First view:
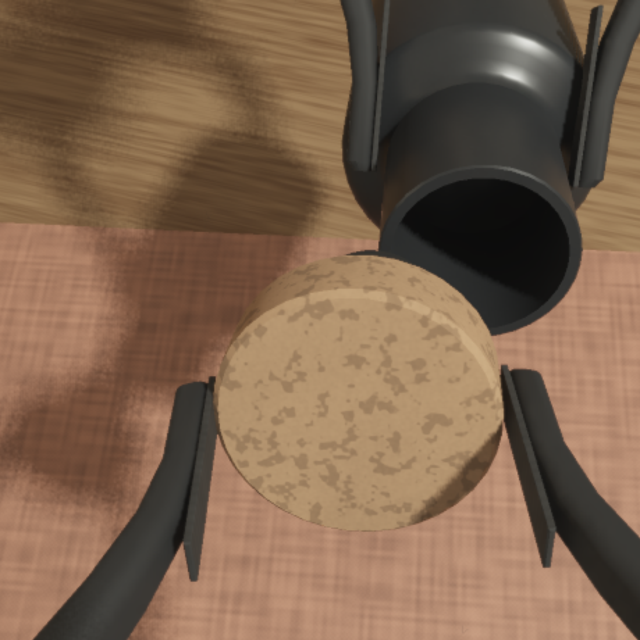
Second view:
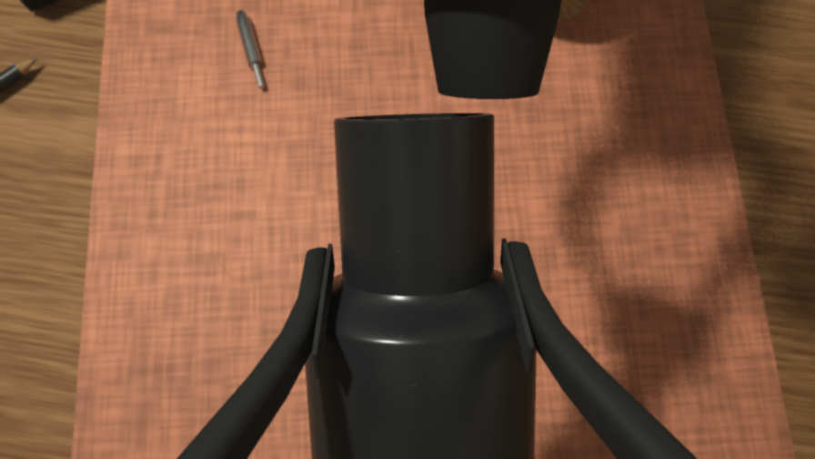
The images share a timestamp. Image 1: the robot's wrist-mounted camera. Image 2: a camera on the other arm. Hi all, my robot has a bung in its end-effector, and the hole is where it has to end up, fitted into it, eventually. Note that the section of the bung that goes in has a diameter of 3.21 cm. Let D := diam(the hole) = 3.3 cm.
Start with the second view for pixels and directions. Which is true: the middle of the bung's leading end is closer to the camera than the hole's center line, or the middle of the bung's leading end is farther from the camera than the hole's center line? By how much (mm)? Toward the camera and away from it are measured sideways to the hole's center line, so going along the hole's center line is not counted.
farther, 11.9 mm

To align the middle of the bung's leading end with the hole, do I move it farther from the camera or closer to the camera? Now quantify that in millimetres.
closer, 11.9 mm

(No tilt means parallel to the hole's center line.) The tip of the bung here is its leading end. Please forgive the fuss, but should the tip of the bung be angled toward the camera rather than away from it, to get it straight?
Yes

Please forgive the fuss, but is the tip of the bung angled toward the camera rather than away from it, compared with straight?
No

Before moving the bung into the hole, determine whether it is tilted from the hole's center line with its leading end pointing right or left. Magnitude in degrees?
left, 2°

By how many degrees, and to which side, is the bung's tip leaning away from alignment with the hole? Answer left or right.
2 degrees, left
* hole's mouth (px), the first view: (478, 258)
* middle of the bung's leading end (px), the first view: (372, 310)
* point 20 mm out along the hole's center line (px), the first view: (483, 320)
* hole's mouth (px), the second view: (413, 116)
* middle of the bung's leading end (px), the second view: (487, 91)
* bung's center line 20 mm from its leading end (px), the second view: (491, 6)
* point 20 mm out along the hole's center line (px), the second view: (411, 26)
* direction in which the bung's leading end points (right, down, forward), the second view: [0.00, 0.94, 0.35]
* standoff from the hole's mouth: 5.0 mm
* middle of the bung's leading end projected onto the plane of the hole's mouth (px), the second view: (487, 112)
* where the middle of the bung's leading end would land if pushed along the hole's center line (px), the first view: (373, 295)
